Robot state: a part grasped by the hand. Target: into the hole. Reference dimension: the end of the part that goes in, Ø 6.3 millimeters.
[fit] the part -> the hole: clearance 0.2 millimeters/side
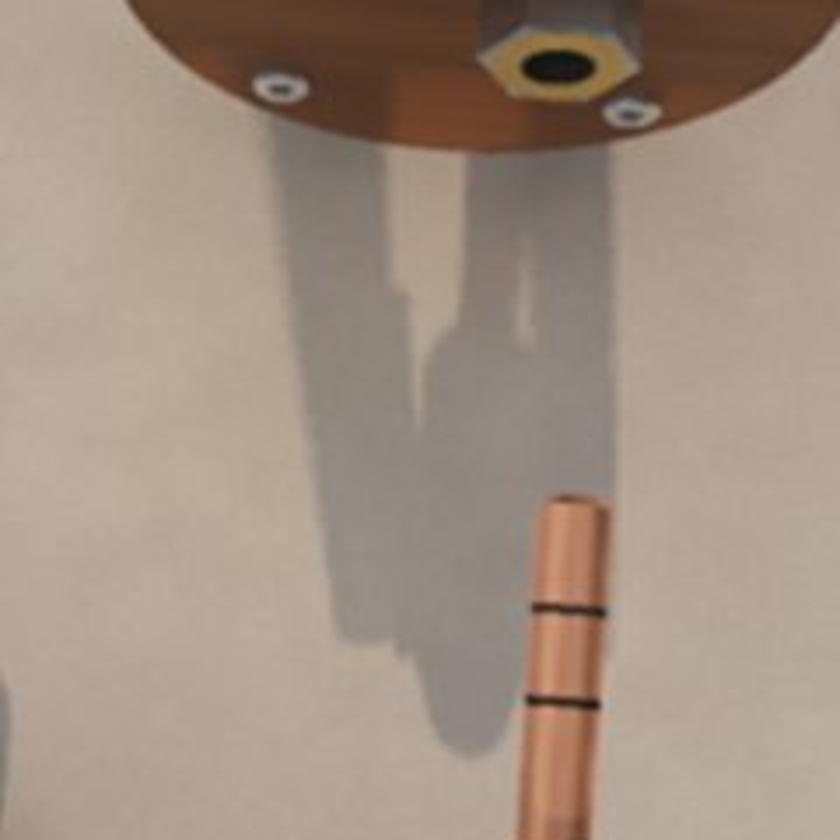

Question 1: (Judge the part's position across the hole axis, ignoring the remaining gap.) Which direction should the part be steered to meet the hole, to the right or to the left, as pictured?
It should be steered to the left.
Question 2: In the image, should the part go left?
Yes
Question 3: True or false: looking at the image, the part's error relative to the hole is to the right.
True
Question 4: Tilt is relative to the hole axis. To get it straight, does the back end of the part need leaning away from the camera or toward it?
Toward the camera
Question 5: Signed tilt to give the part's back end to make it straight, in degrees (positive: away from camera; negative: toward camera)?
-6°
